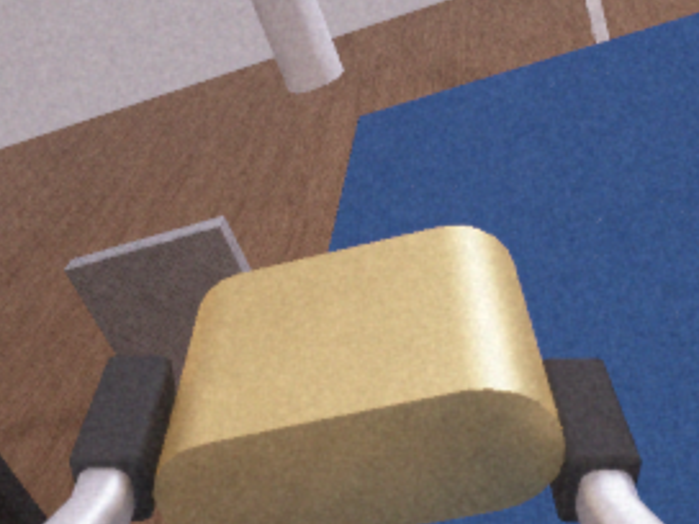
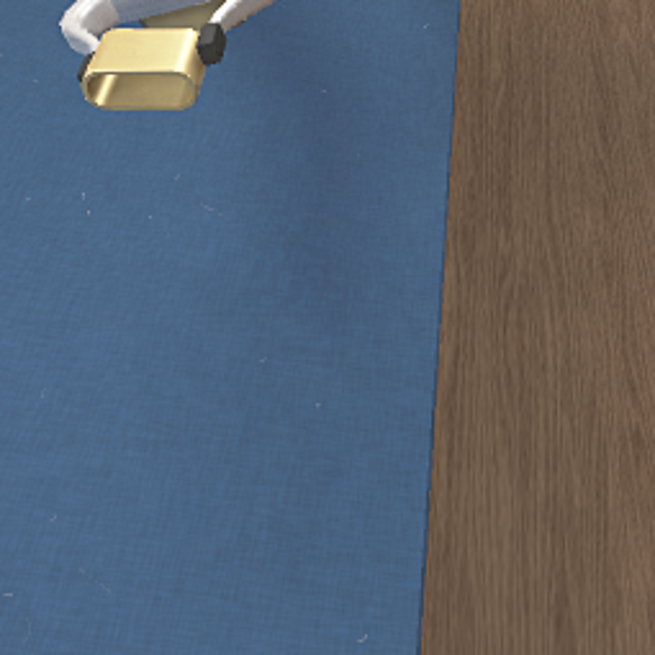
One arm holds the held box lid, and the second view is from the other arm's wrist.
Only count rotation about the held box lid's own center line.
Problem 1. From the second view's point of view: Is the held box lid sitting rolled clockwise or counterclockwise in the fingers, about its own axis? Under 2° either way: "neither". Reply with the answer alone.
clockwise

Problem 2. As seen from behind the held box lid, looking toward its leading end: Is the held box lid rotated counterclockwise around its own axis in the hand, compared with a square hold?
yes

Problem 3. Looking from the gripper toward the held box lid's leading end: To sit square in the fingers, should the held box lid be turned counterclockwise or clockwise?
clockwise

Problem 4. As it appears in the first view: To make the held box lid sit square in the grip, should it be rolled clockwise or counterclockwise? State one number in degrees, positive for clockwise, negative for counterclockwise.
16

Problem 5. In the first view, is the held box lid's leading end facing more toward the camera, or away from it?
away
